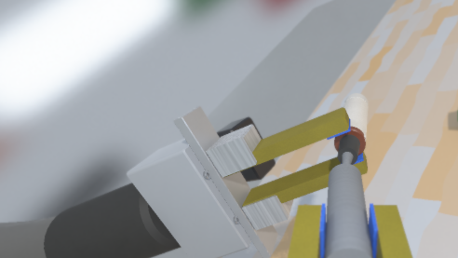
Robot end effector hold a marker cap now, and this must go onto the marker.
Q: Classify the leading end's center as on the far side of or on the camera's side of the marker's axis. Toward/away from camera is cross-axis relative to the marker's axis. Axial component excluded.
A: camera's side

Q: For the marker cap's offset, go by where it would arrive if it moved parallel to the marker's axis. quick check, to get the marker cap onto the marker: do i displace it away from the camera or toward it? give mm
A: away from the camera, 1.1 mm

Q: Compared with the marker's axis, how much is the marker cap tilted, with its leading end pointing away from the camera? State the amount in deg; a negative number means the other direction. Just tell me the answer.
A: 3

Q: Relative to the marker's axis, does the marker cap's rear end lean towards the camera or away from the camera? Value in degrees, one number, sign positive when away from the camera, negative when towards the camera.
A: -3

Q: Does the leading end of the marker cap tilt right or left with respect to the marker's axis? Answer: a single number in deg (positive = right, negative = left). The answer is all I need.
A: -6

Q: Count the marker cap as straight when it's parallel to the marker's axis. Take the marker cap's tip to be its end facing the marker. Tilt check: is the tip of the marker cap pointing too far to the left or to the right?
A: left

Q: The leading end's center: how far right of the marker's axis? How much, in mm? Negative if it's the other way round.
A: 0.5

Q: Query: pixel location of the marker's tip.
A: (345,166)

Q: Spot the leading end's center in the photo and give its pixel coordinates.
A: (345,178)

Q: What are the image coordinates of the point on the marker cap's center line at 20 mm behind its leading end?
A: (346,202)

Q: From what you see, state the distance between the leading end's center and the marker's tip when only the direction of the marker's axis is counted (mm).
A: 12.4

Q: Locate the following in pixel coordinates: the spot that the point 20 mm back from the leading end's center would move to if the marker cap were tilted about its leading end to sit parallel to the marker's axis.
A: (340,204)

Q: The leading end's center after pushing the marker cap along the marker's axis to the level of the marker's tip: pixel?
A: (347,164)
